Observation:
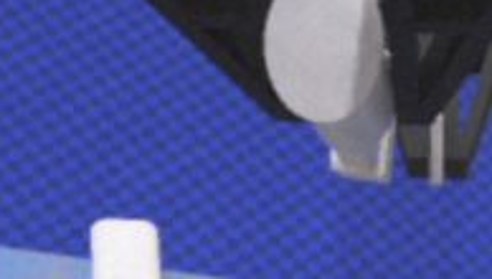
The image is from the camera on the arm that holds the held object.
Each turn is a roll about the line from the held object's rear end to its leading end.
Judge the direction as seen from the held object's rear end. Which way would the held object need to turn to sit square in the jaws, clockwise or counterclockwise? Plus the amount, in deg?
6.1° counterclockwise
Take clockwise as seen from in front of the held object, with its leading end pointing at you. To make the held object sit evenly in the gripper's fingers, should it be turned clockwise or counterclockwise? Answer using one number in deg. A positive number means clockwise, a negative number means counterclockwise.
6.1
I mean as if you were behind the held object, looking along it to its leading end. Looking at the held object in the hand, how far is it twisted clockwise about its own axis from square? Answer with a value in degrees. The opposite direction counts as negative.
6.1
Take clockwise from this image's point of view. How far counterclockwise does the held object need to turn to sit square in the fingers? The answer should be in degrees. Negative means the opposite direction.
6.1
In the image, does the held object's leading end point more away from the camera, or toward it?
away
